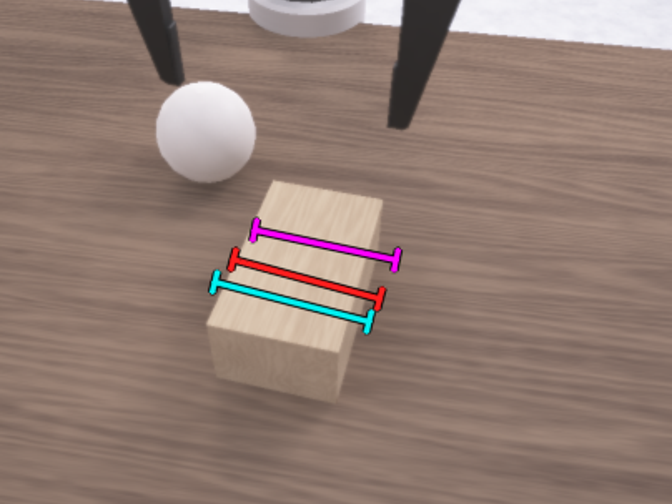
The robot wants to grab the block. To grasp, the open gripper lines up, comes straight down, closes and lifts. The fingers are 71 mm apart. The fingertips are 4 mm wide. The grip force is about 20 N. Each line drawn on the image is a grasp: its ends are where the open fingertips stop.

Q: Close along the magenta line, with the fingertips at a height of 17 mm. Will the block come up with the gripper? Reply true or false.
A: true
